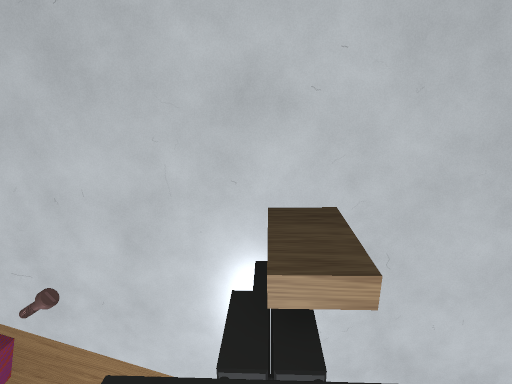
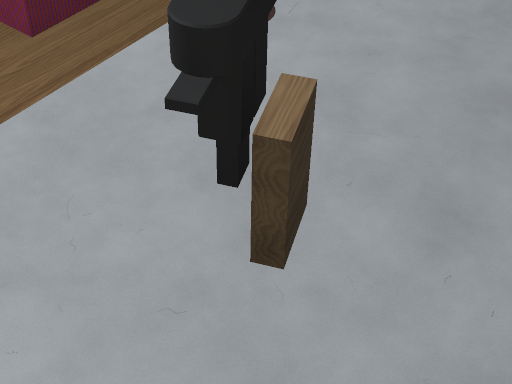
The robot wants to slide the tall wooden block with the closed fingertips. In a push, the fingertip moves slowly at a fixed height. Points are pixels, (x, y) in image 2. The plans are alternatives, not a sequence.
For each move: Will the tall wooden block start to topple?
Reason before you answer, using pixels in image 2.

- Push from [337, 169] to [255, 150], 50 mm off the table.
Center of mass: [282, 173]
The push is 50 mm up, and the edge of the base is 8 mm past the center of mass.
Tipping takes table friction over about 0.2, and most tables have more.
Answer: Yes

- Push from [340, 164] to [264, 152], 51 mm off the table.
Center of mass: [282, 173]
The push is 51 mm up, and the edge of the base is 9 mm past the center of mass.
Tipping takes table friction over about 0.2, and most tables have more.
Answer: Yes
